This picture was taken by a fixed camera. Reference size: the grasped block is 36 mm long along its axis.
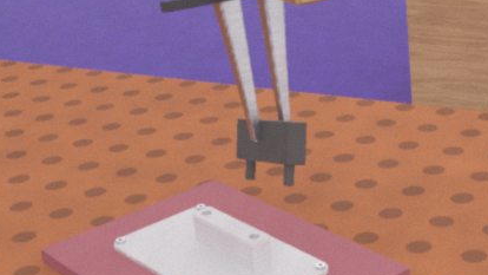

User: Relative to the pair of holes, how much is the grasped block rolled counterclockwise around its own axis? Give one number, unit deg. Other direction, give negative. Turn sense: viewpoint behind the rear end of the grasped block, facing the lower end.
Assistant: -8
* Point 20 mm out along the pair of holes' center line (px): x=225, y=192

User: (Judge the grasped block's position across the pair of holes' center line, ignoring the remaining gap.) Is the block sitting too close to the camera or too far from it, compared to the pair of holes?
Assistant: Too far

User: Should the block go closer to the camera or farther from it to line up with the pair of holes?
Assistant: Closer
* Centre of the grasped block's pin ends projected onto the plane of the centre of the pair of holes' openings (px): x=271, y=208
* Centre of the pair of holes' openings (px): x=229, y=224
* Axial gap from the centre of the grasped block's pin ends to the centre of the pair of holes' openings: 16.6 mm
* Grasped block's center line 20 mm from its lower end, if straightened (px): x=265, y=151
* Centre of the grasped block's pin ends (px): x=268, y=182

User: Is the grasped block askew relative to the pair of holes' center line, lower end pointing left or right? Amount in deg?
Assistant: 9 deg left

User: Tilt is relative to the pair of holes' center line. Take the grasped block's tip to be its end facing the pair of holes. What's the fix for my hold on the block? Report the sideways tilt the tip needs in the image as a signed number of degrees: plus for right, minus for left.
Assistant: 9°
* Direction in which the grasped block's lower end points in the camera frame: [-0.03, 1.00, -0.01]

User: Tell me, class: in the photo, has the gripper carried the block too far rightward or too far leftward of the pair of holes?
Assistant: It has carried it too far rightward.

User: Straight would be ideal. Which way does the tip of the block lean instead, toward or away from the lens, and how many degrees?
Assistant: Toward the lens, 20°

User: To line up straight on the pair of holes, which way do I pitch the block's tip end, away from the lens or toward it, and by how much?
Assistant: Away from the lens, 20°
